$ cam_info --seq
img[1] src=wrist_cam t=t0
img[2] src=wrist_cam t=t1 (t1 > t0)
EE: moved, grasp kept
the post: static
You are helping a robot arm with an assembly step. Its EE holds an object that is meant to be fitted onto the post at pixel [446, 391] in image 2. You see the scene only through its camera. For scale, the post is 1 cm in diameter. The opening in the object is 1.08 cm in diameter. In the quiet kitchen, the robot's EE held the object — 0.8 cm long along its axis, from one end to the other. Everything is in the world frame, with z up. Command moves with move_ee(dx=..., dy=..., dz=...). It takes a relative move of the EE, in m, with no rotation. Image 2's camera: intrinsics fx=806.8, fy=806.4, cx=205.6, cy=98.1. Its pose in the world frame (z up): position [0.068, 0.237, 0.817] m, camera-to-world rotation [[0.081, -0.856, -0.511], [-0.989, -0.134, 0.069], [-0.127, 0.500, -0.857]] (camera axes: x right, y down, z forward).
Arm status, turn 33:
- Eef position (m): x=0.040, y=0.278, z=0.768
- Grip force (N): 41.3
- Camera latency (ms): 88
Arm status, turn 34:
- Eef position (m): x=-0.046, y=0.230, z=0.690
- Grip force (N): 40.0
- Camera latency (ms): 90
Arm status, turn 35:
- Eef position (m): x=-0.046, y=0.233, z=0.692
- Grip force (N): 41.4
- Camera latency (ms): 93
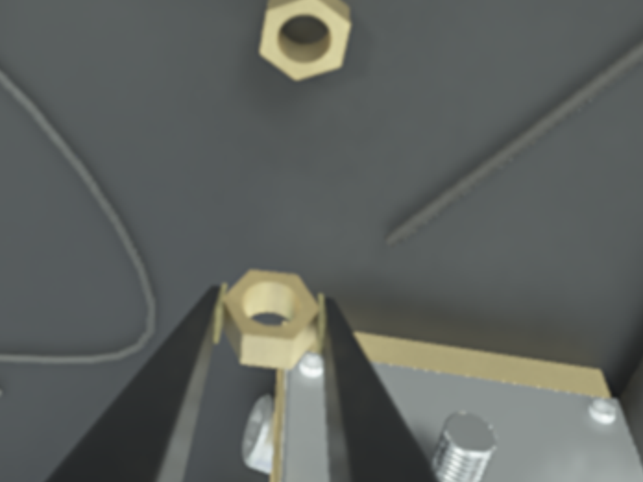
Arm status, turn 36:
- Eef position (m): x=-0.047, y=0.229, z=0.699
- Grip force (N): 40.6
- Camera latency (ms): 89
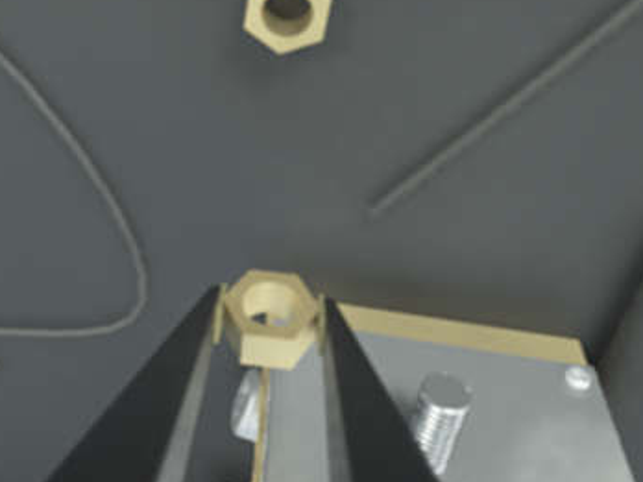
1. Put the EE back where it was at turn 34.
move_ee(dx=0.001, dy=0.001, dz=-0.009)
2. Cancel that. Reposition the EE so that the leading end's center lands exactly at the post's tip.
move_ee(dx=-0.009, dy=-0.037, dz=0.000)
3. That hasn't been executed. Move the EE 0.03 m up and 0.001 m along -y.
move_ee(dx=0.000, dy=-0.001, dz=0.030)
